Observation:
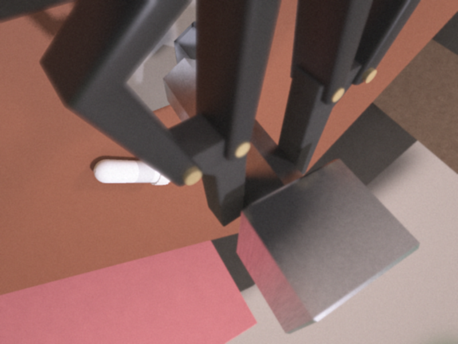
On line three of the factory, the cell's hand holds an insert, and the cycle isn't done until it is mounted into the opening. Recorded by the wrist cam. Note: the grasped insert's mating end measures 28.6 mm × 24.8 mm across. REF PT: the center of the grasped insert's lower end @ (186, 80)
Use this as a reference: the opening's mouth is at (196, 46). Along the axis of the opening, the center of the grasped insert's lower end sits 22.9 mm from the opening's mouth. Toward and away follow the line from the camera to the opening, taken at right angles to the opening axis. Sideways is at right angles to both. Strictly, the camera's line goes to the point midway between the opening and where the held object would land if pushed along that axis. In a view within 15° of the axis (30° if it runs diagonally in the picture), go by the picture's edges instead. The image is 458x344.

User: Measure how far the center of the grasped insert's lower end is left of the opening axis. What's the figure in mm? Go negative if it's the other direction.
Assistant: 15
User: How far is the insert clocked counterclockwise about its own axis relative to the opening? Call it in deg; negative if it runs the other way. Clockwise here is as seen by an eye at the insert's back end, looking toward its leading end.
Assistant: 0
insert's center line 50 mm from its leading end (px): (236, 148)
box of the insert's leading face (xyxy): [164, 59, 207, 100]
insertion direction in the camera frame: [-0.50, -0.73, 0.46]
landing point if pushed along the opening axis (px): (168, 56)
